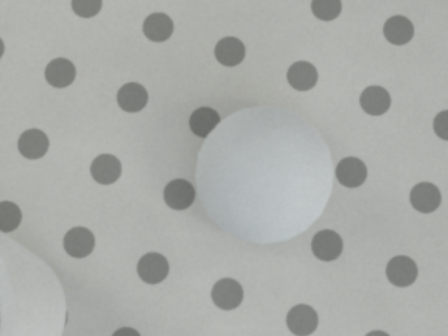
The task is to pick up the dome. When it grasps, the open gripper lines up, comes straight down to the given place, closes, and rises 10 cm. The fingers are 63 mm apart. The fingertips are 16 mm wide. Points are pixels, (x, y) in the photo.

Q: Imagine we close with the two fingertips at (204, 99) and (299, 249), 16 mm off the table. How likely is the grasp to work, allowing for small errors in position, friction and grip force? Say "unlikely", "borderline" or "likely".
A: unlikely
